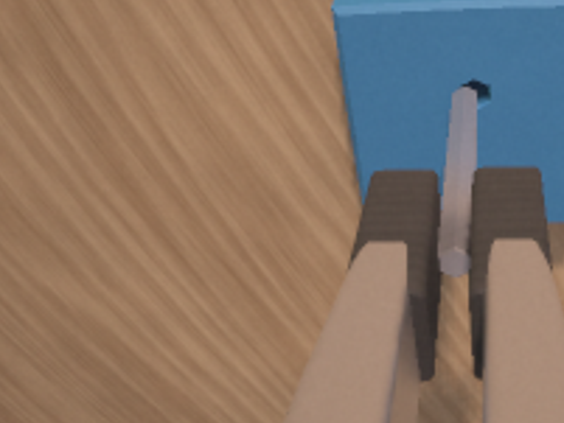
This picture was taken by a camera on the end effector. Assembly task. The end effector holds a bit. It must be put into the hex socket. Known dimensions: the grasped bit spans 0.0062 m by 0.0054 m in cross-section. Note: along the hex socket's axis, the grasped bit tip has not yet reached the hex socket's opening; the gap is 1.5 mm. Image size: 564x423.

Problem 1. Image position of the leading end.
(465, 98)
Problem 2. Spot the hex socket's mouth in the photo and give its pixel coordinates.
(475, 94)
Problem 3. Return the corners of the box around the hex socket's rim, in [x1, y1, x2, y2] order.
[461, 81, 489, 107]
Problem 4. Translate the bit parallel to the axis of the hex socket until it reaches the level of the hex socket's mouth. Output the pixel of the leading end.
(465, 94)
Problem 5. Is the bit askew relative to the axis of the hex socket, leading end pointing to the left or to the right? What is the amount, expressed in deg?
right, 1°
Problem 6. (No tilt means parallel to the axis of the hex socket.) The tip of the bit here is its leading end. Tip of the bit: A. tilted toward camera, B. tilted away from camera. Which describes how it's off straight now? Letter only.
B
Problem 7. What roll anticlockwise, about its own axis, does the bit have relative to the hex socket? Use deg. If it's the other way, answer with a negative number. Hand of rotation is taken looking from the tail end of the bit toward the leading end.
0
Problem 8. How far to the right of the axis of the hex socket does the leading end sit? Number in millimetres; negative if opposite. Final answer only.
-2.2
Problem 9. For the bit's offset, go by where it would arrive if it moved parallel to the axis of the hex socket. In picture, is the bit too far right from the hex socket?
No
